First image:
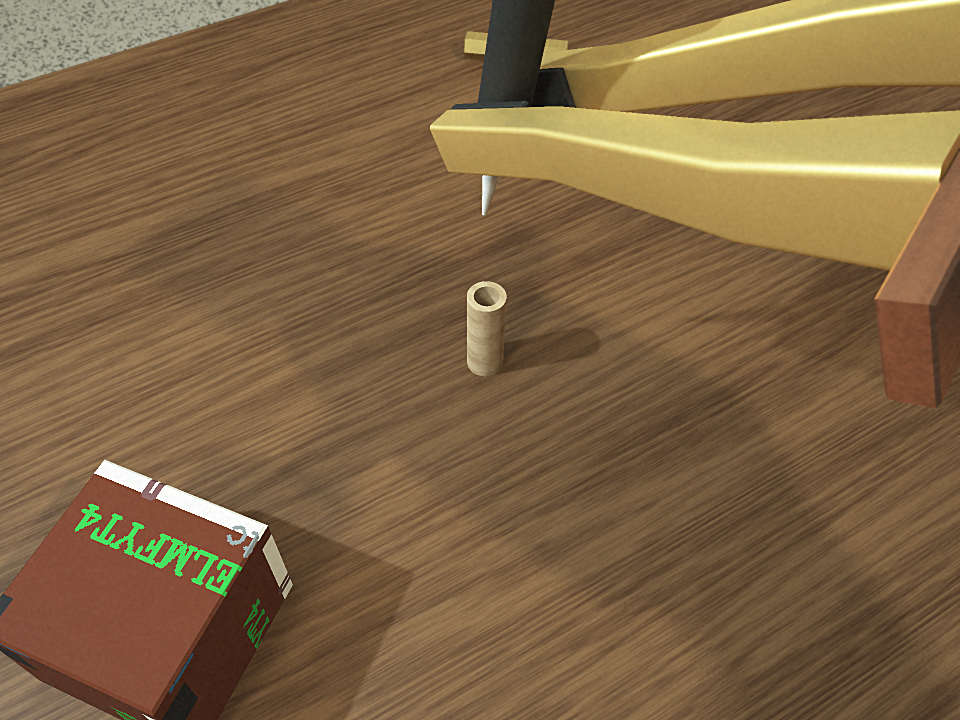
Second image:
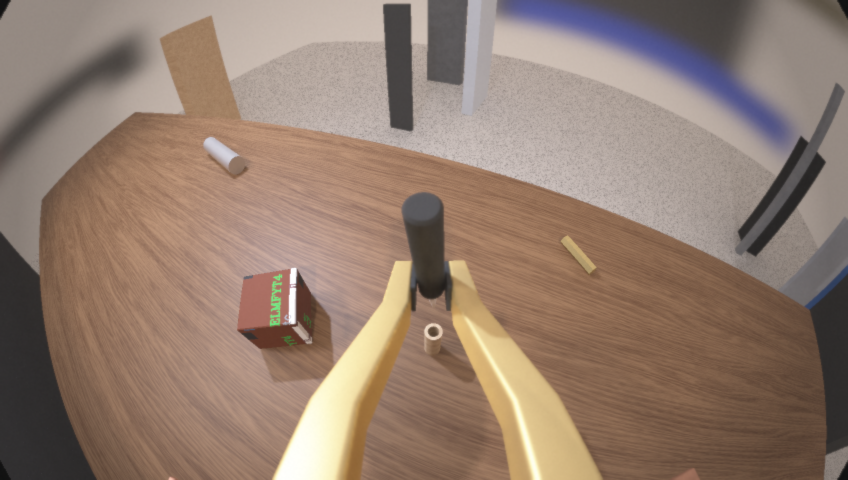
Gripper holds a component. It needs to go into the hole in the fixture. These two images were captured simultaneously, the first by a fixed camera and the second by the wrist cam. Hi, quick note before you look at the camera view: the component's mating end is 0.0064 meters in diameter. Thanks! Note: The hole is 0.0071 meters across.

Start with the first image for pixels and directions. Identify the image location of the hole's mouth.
(486, 296)

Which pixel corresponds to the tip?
(484, 213)

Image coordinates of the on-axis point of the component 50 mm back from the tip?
(513, 56)

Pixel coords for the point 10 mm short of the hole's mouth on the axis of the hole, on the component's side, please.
(487, 271)

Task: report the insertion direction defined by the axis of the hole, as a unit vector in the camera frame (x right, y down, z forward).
[0.00, 0.60, 0.80]

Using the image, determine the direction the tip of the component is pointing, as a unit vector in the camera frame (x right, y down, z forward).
[-0.10, 0.47, 0.88]

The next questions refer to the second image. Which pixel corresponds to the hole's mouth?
(433, 331)

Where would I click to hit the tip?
(433, 306)

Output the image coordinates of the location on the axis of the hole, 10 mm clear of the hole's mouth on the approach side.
(434, 324)

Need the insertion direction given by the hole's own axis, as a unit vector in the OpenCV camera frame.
[0.00, 0.65, 0.76]

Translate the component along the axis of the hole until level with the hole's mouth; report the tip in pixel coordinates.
(432, 330)

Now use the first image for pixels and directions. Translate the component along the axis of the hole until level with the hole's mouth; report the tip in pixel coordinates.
(482, 296)

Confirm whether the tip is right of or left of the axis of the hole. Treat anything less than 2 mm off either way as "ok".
ok

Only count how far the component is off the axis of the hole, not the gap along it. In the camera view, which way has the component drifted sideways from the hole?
To the left

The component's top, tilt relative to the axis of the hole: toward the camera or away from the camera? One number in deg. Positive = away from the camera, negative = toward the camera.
-8.4

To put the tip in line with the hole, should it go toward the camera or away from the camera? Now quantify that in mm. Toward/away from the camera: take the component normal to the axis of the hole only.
0 mm

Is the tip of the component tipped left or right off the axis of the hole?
left

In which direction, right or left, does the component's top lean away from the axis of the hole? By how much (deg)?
right, 5.9°

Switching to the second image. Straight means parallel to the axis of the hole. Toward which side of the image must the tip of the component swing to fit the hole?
Left

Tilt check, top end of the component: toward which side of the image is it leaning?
Left
